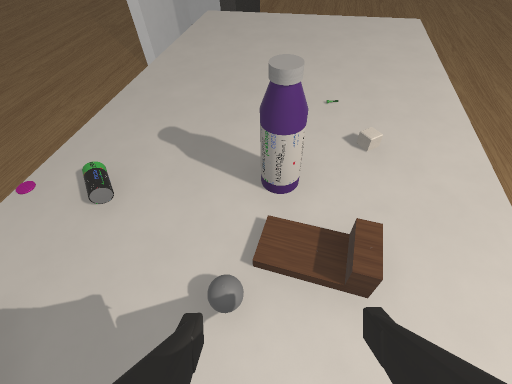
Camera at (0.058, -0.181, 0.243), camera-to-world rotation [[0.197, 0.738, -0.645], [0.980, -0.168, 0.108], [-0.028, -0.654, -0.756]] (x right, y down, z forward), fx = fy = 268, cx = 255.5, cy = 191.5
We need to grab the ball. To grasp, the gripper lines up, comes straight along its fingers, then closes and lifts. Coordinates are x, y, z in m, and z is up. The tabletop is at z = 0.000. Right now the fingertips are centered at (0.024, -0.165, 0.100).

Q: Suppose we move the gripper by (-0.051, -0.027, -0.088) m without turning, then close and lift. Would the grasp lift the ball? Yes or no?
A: Yes
